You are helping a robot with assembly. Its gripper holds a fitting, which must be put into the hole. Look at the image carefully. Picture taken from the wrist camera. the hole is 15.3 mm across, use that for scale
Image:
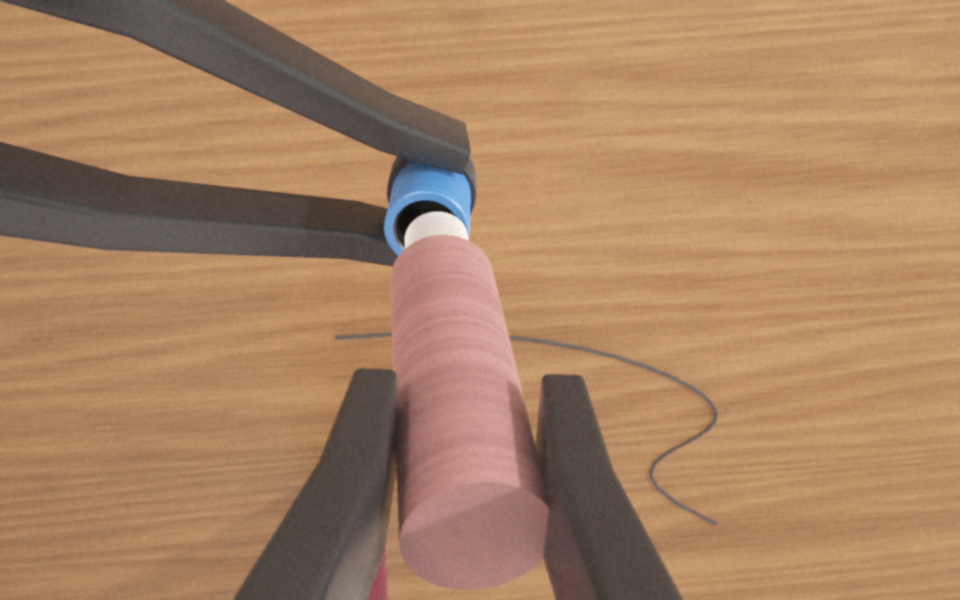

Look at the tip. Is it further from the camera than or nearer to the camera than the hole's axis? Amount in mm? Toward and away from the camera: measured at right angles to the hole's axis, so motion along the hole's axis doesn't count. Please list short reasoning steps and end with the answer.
Tip at x=436, y=238, hole at x=426, y=230
Gap along the axis ≈ 7.3 mm
Pushed straight in, it lands at x=437, y=224
Its miss has a component of 7.4 px nearer to the camera
Scale that way ≈ 3.63 px/mm
Offset = 7.4 / 3.63 = 2.0 mm
Answer: Nearer, 2.0 mm
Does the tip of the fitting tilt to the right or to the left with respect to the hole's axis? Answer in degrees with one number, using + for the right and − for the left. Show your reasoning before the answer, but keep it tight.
Tip at x=436, y=238
50 mm back along its center line: x=453, y=366
If it were straight, that would be at x=421, y=367
The difference has a component of 31.9 px to the right
At about 5.42 px/mm, that's 31.9 / 5.42 = 5.9 mm
Its rear end leans asin(5.9 / 50) = 7° that way, so its tip points to the left
Answer: -7
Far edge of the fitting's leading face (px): x=432, y=264
